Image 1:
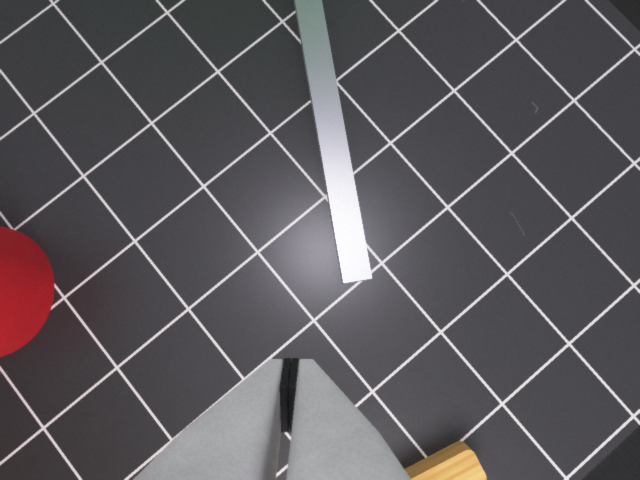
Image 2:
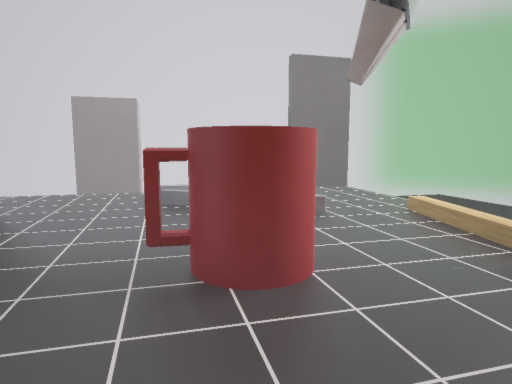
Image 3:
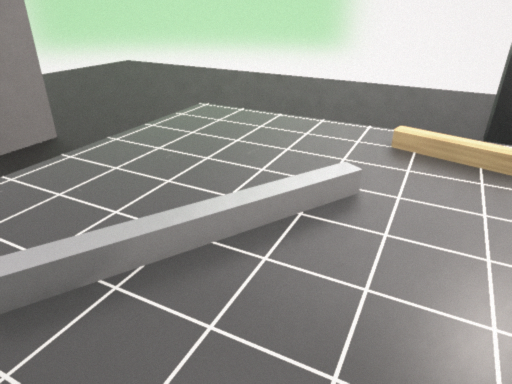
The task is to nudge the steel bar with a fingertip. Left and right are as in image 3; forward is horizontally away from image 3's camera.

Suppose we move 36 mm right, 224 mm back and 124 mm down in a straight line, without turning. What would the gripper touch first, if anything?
The mug
